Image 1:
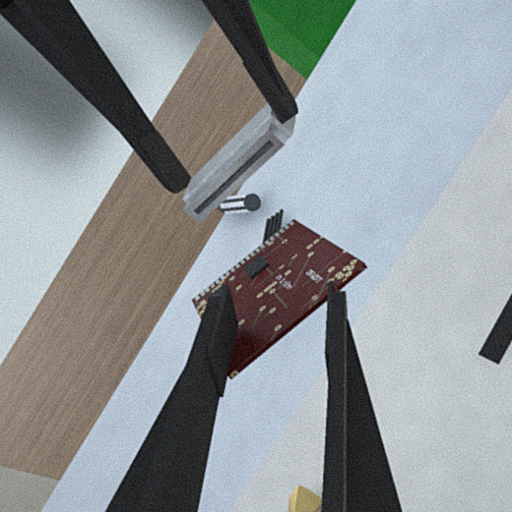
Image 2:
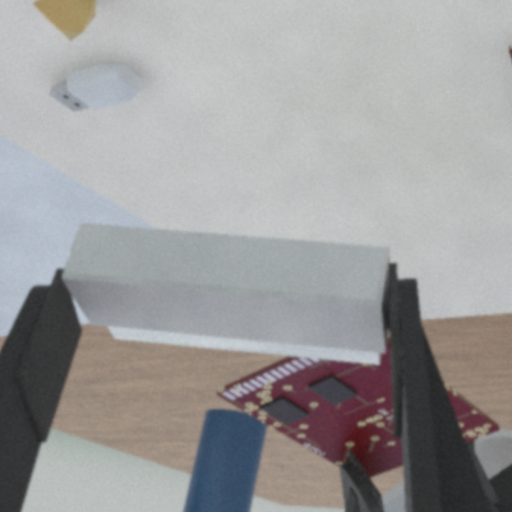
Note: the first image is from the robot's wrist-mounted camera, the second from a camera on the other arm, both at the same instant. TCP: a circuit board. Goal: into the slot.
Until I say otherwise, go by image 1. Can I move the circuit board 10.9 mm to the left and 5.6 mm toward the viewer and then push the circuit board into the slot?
Not yet. Tilt the circuit board's rear end 14.3° to the left and 28.7° away from the viewer, pivoting on its leading end. Twist it 13.6° anticlockwise, as seen from its rear end. Then make that move, and guide it straight in.
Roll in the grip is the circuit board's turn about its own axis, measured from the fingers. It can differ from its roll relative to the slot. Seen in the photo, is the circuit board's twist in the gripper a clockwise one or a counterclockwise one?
It's a counterclockwise twist.
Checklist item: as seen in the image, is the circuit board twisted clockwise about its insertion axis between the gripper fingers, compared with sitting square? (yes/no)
No
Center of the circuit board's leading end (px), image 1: [244, 260]
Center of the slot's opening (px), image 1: [232, 179]
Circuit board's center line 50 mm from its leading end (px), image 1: [289, 309]
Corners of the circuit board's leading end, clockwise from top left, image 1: [191, 299], [293, 219], [295, 222], [195, 302]
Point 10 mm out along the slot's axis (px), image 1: [227, 194]
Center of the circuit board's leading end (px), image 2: [287, 359]
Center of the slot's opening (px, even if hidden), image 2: [248, 332]
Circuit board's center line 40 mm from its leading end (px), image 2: [389, 427]
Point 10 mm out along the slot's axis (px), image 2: [257, 357]
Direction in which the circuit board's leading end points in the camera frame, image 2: [-0.59, -0.49, -0.64]
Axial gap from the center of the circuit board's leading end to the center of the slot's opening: 35.9 mm
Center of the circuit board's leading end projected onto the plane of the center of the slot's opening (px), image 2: [262, 273]
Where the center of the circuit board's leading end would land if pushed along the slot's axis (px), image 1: [258, 200]
